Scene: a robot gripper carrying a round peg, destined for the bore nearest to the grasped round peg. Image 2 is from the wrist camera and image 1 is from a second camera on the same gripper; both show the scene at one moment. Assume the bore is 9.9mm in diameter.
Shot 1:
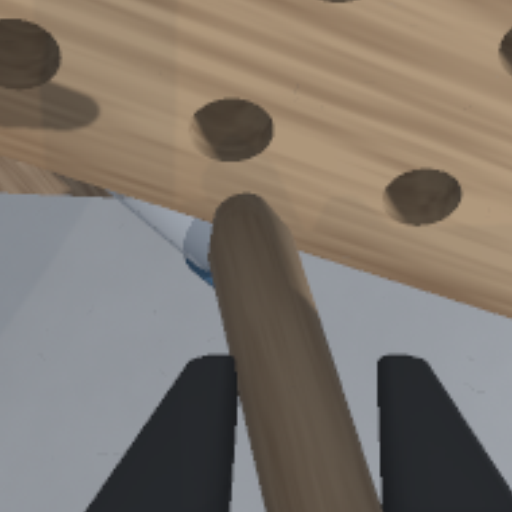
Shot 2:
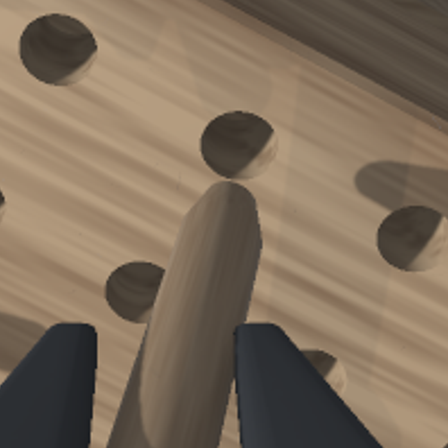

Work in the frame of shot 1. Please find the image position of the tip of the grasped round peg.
[241, 215]
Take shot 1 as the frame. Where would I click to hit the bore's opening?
[231, 130]
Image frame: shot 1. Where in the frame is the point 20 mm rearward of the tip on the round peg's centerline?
[281, 360]
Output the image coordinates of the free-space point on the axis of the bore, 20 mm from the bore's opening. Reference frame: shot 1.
[230, 266]
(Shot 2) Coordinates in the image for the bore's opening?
[239, 146]
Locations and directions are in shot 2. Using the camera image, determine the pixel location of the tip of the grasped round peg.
[230, 203]
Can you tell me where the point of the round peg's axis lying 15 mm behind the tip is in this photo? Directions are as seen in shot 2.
[202, 305]
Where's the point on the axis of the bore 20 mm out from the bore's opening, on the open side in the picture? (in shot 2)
[240, 254]
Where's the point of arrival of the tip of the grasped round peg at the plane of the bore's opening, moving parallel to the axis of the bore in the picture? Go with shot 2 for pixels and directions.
[230, 140]
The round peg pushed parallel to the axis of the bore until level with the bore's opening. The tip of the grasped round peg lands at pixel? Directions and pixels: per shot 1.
[241, 134]
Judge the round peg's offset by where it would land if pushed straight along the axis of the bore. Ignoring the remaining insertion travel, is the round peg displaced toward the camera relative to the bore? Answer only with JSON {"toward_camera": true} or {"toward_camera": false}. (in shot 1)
{"toward_camera": false}
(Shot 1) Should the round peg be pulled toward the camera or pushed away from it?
pulled
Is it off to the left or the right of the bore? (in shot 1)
right
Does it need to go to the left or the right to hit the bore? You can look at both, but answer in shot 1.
left
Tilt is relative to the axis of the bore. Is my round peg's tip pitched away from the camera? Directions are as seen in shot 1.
Yes.
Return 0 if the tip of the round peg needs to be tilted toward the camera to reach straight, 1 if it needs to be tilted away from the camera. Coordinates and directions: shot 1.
0
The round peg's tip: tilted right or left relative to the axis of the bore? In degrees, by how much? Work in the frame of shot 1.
10° left
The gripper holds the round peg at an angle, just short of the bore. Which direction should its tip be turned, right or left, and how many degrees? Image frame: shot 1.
Right, 10 degrees
